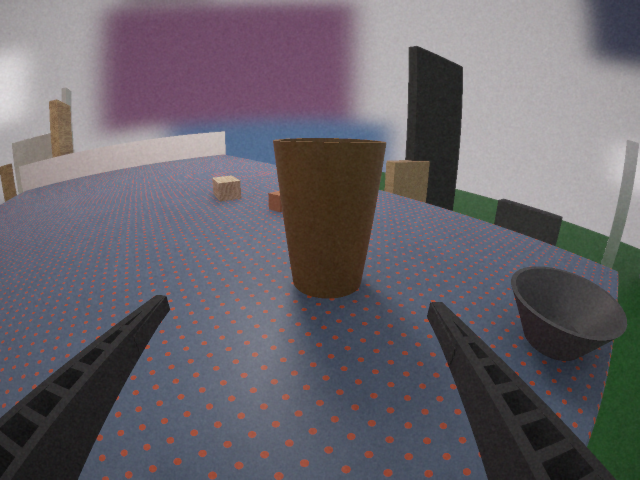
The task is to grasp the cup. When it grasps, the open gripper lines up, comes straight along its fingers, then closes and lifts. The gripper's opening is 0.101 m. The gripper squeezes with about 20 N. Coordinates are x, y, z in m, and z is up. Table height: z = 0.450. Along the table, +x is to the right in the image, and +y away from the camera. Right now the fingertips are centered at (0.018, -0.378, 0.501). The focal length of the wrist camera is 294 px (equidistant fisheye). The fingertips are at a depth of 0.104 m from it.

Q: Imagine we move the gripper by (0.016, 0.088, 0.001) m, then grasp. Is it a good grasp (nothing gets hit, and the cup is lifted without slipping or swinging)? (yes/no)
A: no
